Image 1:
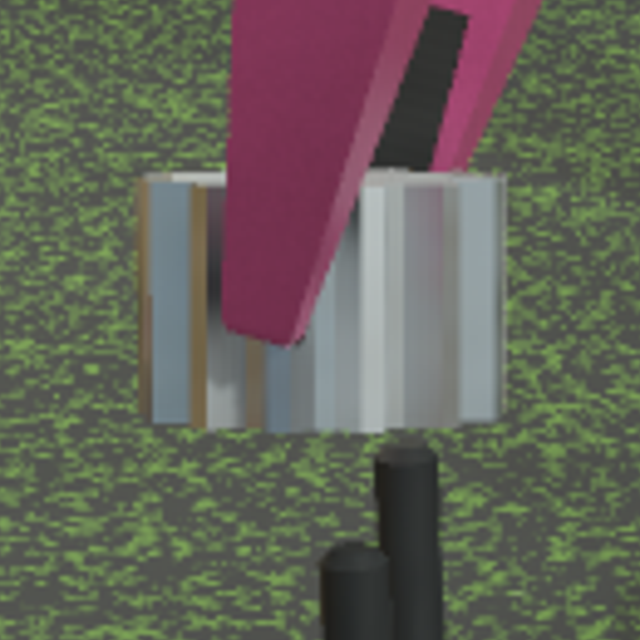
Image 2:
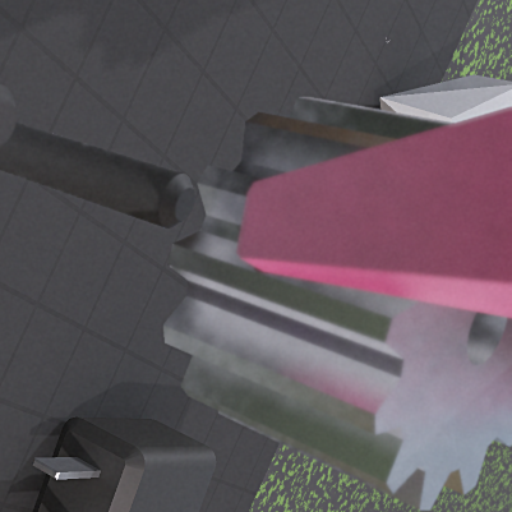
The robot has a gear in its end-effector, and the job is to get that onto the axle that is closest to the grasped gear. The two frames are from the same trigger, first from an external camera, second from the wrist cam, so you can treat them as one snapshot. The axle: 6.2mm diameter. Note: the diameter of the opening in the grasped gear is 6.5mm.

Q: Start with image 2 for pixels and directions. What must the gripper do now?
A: Tilt the gear's tail end 9° further from the camera, pivoting on its leading end. Shift the gear 2 mm toward the top of the picture and 1 mm further from the camera. Then slide it straight on.
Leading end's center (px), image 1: (321, 413)
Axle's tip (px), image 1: (353, 547)
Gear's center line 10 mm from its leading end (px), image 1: (321, 300)
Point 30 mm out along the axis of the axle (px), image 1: (339, 216)
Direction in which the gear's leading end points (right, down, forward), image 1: [0.00, 0.99, 0.10]
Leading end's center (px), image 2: (274, 259)
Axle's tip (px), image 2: (185, 204)
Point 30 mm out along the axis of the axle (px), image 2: (478, 300)
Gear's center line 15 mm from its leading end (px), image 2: (419, 306)
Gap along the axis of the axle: 12 mm
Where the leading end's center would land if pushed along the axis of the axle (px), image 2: (171, 224)
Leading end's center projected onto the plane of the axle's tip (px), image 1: (327, 543)

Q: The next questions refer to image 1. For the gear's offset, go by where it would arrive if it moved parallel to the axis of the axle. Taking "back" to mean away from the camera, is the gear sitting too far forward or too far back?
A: too far back

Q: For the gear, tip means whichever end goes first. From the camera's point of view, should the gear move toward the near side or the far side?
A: Toward the near side.
